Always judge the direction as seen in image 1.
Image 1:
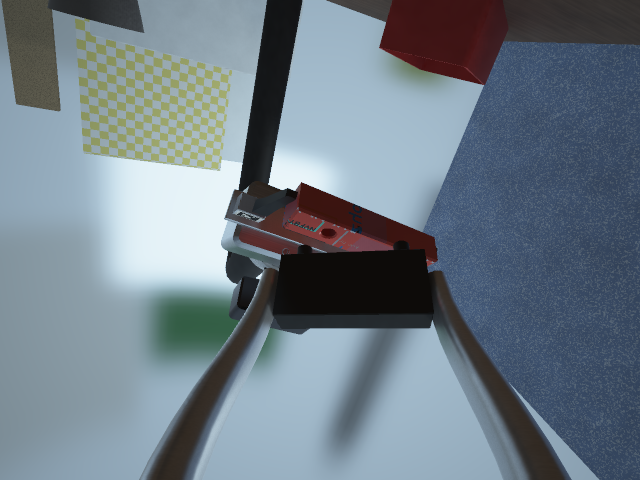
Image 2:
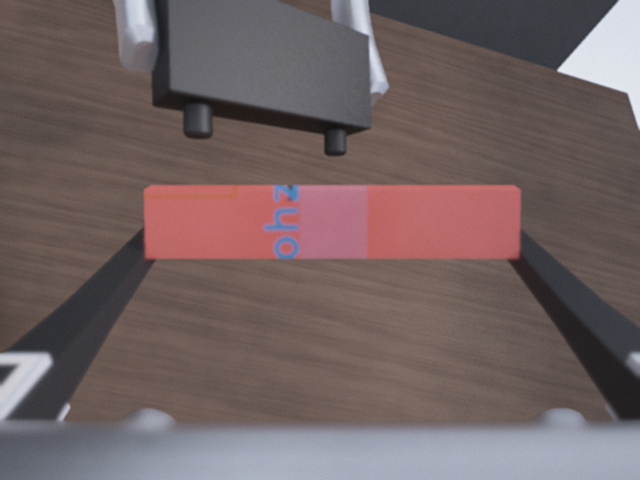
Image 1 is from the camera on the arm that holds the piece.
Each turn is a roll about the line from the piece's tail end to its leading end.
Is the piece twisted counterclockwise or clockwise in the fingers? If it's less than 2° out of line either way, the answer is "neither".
Counterclockwise
